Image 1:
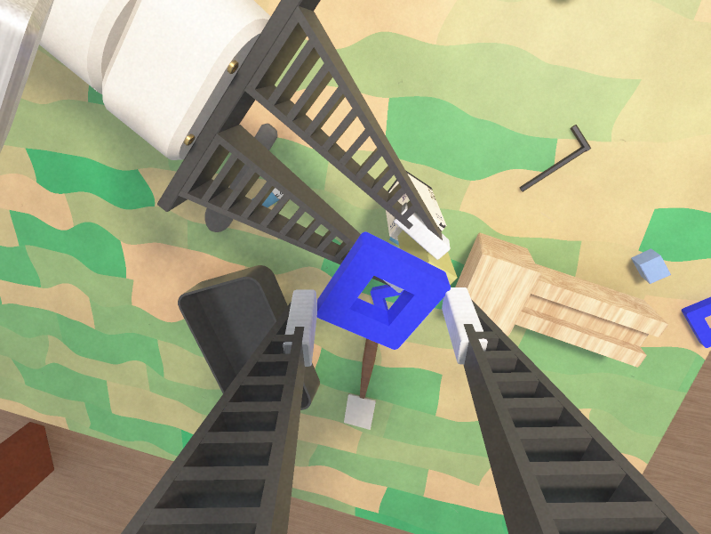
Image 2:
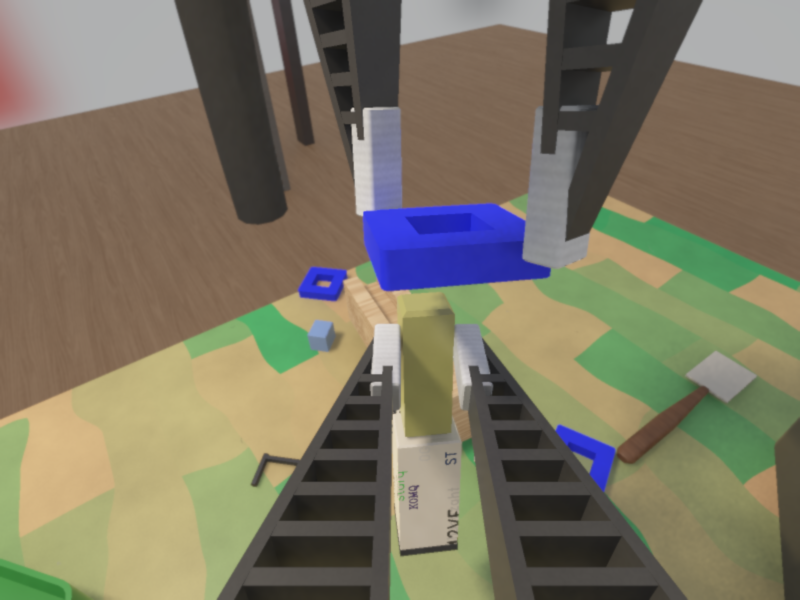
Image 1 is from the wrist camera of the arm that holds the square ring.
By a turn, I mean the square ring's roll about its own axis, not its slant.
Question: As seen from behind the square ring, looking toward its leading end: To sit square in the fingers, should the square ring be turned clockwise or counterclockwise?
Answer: counterclockwise
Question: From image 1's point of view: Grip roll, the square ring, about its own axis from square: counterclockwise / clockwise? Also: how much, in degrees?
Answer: 31° clockwise
